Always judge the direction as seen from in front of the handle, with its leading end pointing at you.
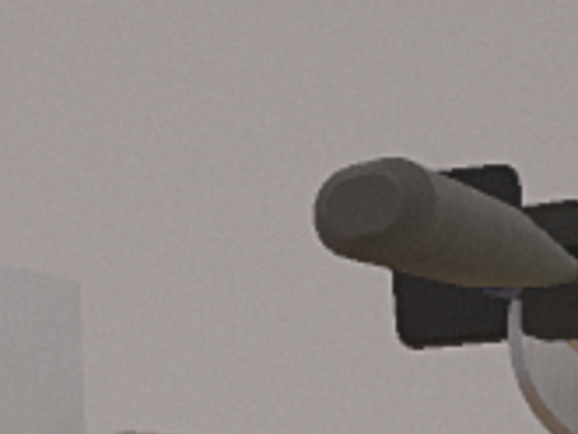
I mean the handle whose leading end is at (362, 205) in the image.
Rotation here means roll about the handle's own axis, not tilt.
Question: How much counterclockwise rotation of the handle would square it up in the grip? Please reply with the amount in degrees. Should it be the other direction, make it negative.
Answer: -4
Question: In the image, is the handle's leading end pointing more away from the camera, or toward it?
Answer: toward
